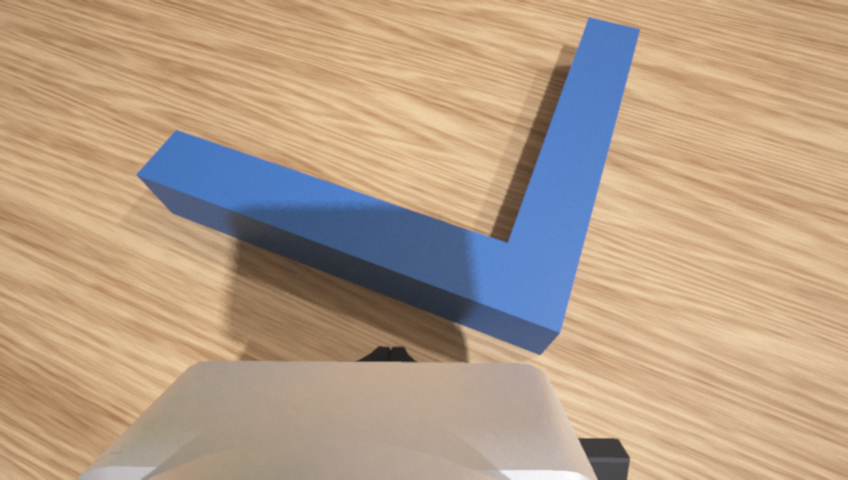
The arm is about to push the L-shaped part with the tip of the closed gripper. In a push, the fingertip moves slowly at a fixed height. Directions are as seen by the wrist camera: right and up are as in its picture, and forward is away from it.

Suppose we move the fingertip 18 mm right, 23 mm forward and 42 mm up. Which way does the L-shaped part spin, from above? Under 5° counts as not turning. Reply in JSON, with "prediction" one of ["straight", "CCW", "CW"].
{"prediction": "straight"}

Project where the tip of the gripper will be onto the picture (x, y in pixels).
(449, 214)
